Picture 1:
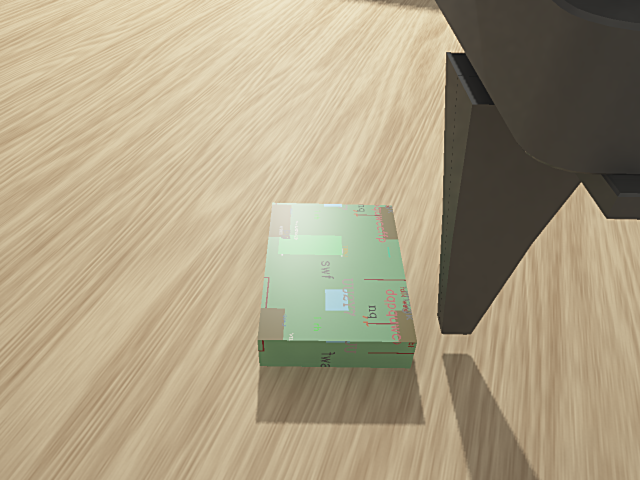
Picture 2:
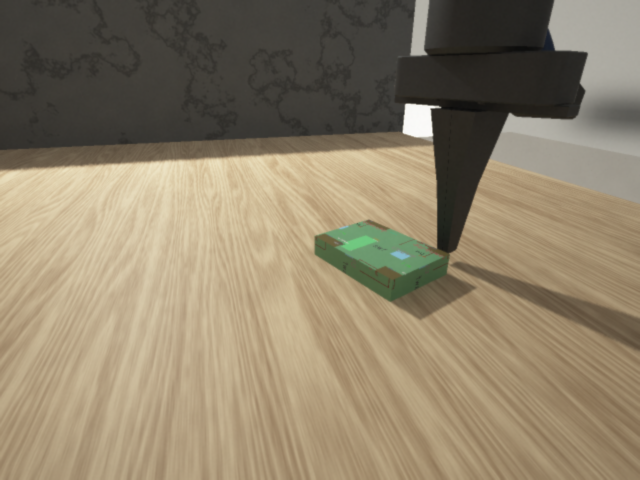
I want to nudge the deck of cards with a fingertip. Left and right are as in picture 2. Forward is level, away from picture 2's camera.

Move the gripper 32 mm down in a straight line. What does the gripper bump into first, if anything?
The table
